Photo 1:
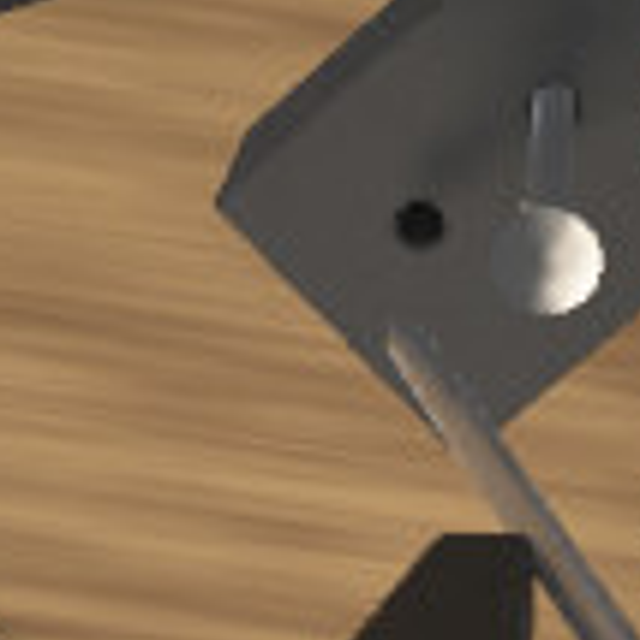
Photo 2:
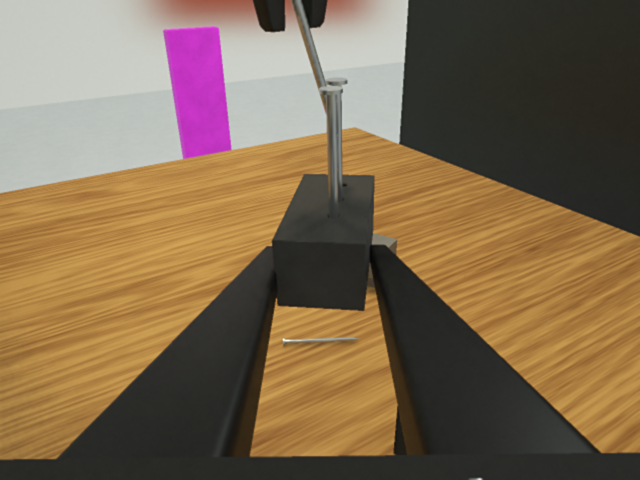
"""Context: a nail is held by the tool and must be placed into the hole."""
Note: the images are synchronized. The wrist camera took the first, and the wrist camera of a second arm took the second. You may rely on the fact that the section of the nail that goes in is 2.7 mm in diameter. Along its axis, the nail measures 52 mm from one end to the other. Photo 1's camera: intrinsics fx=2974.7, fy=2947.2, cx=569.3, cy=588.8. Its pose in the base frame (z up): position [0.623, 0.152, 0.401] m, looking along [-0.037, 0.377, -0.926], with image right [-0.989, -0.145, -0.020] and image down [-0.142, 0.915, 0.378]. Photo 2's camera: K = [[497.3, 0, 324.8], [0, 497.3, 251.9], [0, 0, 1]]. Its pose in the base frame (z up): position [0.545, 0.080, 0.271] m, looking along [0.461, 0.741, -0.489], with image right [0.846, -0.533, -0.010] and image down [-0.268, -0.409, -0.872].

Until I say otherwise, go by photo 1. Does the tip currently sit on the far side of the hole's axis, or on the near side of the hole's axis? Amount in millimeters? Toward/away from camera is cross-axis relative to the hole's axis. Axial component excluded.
far side, 2.5 mm

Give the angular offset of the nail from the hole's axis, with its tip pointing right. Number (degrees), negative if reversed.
-17

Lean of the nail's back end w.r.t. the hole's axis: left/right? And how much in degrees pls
right, 17°
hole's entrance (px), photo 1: [420, 225]
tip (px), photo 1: [393, 320]
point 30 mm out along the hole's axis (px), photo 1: [390, 371]
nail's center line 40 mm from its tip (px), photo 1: [578, 594]
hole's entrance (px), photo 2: [342, 184]
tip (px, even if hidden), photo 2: [339, 142]
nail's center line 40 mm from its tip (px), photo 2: [298, 9]
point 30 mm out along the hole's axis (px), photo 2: [341, 88]
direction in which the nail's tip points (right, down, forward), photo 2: [0.28, 0.76, 0.59]
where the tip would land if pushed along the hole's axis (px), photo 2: [339, 181]
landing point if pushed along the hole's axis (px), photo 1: [405, 260]

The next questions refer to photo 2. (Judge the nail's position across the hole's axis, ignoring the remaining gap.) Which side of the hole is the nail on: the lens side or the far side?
the far side

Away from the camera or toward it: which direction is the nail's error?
Away from the camera.
